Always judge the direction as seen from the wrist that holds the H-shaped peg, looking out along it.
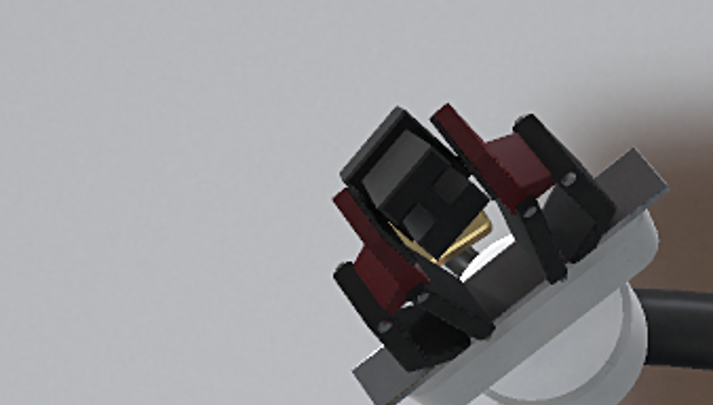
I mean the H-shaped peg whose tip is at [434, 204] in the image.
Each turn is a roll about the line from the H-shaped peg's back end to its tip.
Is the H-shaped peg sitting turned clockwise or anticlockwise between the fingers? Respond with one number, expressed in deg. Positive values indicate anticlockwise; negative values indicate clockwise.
-10
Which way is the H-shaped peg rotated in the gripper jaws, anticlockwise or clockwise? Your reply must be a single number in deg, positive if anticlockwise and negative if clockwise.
-10
